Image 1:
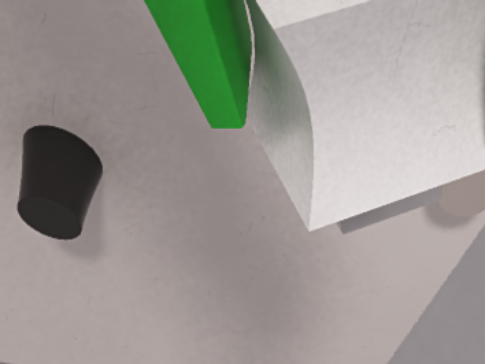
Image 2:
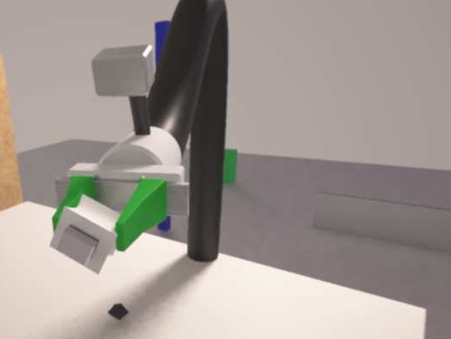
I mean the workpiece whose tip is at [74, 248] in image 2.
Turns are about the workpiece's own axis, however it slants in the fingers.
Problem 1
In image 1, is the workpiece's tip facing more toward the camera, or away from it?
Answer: Away

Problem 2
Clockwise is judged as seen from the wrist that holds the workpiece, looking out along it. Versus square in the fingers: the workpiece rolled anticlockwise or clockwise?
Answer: Anticlockwise

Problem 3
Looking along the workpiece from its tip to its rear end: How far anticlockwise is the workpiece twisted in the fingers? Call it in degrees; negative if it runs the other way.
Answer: -25
